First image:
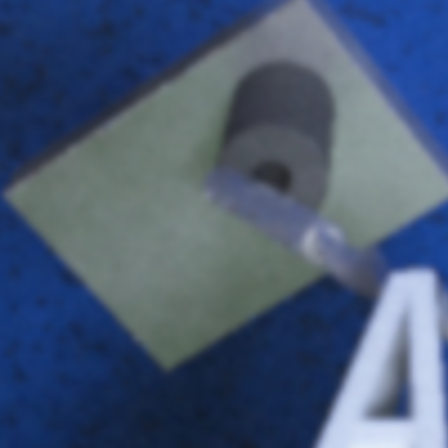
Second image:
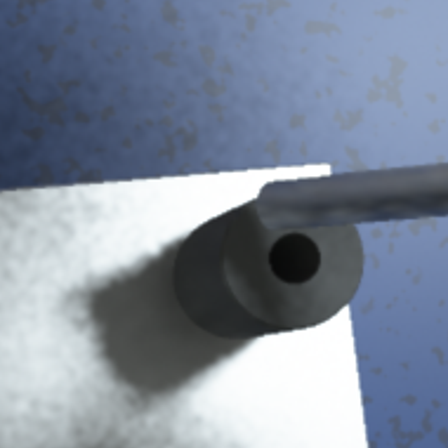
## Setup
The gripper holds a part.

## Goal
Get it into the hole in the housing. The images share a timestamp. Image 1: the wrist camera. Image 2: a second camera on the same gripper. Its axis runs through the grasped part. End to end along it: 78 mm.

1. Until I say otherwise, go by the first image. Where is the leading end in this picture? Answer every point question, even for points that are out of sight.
x=220, y=183

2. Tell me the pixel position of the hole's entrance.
x=271, y=178

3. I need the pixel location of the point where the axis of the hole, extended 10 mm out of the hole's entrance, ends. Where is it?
x=266, y=213

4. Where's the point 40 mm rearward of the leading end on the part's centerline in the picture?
x=344, y=256

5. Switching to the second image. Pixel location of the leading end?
x=269, y=205

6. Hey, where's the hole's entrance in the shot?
x=295, y=258

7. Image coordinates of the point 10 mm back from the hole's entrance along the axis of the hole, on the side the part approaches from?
x=322, y=250

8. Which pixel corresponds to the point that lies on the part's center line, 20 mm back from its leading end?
x=415, y=192

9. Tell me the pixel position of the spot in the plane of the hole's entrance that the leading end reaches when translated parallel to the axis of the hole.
x=254, y=212

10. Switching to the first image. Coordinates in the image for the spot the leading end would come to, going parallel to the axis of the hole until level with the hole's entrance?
x=225, y=163

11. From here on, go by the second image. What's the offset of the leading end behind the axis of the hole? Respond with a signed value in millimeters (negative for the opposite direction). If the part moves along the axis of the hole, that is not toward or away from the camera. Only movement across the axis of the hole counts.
-2

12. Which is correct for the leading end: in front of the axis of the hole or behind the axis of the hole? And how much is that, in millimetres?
in front, 2 mm

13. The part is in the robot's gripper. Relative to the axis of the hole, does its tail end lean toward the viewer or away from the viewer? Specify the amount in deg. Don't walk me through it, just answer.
away, 30 degrees

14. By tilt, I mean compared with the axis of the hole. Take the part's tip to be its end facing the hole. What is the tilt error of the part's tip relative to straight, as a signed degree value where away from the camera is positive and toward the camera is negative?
-30°

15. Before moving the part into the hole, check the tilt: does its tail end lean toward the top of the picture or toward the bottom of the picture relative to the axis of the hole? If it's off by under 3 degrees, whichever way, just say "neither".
down

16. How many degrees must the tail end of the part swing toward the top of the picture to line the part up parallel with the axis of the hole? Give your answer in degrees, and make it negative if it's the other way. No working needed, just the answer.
12

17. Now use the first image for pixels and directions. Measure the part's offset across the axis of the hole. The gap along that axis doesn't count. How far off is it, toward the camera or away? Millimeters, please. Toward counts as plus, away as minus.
+1 mm

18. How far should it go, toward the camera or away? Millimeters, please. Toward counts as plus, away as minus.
-1 mm
